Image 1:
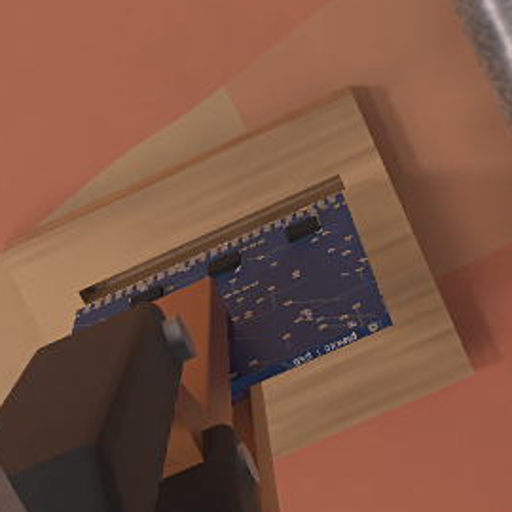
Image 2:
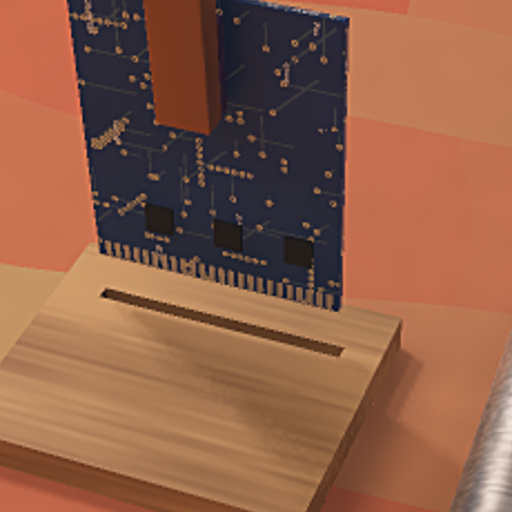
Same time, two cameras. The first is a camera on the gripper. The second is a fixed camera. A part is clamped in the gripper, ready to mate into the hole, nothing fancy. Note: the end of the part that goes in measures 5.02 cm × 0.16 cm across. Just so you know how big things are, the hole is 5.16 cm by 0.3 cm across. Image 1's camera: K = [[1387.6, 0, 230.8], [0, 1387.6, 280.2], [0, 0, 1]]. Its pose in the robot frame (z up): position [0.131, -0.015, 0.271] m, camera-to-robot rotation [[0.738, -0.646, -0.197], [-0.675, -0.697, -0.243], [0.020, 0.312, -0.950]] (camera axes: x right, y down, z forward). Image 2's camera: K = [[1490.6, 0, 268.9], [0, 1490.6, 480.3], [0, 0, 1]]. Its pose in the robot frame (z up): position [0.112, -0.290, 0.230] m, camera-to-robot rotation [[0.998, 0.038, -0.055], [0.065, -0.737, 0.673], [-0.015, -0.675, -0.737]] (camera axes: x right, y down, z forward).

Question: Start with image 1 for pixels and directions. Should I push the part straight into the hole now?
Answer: Yes. It's lined up and straight, so push it straight in.
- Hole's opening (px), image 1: [210, 240]
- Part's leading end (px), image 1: [209, 255]
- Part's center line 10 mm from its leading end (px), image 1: [210, 273]
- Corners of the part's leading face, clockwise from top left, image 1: [80, 308], [338, 192], [342, 200], [84, 316]
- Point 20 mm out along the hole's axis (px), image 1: [211, 275]
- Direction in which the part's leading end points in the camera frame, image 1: [-0.02, -0.32, 0.95]
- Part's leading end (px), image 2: [218, 280]
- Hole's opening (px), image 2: [219, 321]
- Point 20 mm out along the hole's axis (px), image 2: [215, 241]
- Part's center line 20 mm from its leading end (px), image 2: [213, 197]
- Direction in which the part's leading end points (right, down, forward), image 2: [0.02, 0.67, 0.74]
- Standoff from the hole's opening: 10.2 mm
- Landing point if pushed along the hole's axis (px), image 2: [220, 320]
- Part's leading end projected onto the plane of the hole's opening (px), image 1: [209, 238]
